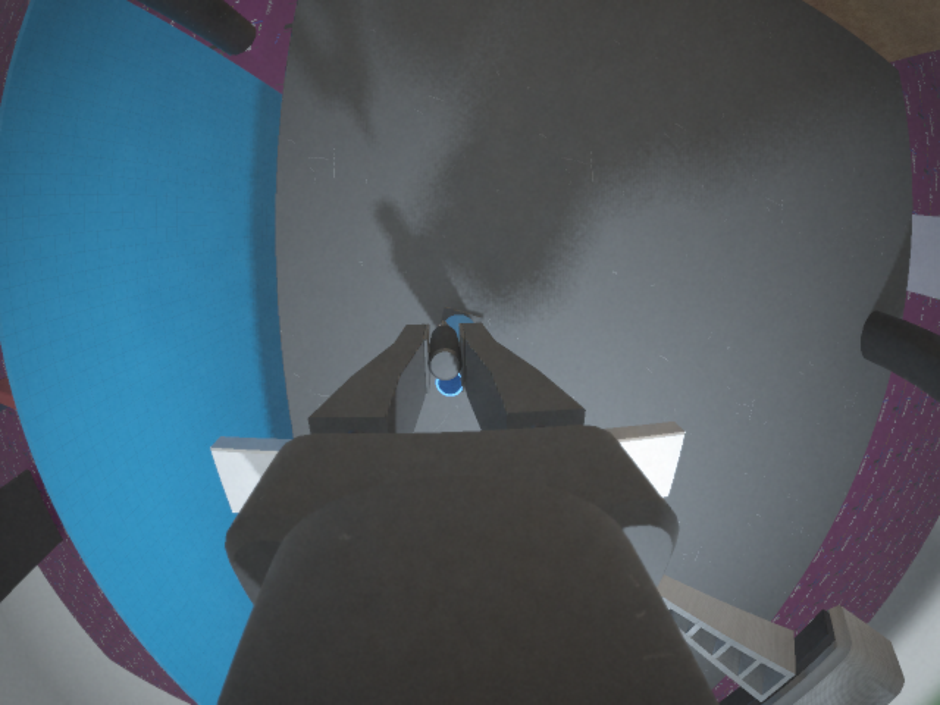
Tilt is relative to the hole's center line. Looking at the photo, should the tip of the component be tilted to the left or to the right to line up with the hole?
To the right.

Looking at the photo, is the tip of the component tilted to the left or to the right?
To the left.

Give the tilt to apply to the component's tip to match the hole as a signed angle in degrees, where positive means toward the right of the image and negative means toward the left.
+5°

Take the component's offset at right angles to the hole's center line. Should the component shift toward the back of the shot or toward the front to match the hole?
Toward the back

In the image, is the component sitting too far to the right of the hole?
No
